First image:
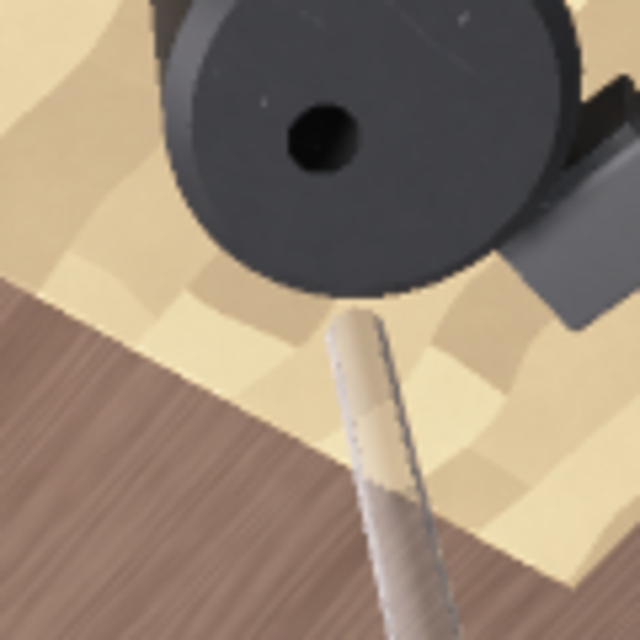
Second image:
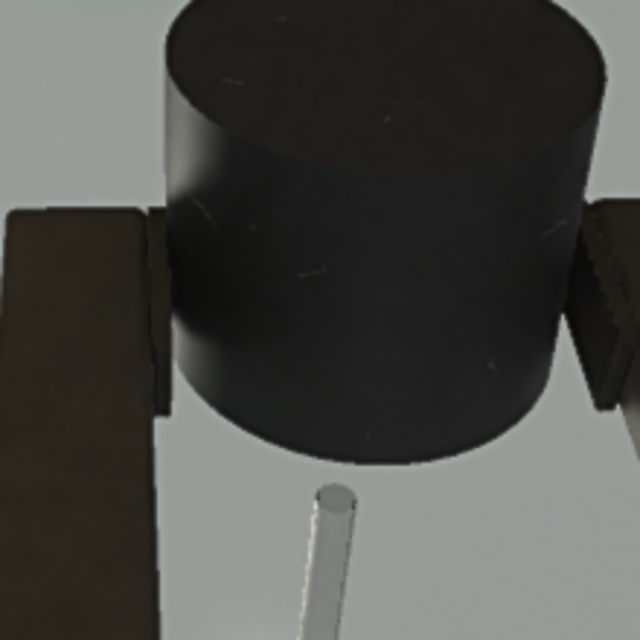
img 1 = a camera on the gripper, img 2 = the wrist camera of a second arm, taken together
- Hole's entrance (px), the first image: [323, 139]
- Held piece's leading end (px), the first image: [356, 335]
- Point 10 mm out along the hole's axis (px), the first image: [334, 189]
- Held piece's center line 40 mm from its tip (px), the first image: [417, 601]
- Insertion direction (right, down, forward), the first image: [-0.01, -0.64, 0.77]
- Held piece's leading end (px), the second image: [336, 498]
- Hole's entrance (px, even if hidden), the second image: [332, 311]
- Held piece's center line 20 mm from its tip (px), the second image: [320, 620]
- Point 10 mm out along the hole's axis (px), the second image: [326, 387]
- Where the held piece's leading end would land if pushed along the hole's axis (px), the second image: [353, 296]
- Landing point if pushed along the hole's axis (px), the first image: [322, 177]
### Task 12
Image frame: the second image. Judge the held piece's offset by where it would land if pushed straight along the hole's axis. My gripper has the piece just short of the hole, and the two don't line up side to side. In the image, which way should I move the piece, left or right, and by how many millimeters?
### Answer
Left, 2 mm
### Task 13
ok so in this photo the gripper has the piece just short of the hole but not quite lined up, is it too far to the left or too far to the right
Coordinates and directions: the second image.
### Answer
too far to the right
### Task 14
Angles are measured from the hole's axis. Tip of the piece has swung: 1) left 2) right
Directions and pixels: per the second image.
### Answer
2
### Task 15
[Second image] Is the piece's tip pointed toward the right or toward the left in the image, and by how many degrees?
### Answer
Toward the right, 2°
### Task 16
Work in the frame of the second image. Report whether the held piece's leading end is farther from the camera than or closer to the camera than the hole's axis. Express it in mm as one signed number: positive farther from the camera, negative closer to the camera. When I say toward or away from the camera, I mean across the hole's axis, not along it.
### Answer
3
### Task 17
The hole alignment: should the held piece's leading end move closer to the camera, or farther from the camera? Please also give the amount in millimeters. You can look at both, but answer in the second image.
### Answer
Closer, 3 mm
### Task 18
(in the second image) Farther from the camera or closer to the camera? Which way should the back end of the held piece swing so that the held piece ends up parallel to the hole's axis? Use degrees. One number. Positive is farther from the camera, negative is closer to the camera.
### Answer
2
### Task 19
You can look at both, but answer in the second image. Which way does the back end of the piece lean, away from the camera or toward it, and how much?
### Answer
Toward the camera, 2 degrees.
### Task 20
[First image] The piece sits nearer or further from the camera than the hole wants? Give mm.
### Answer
Further, 3 mm.
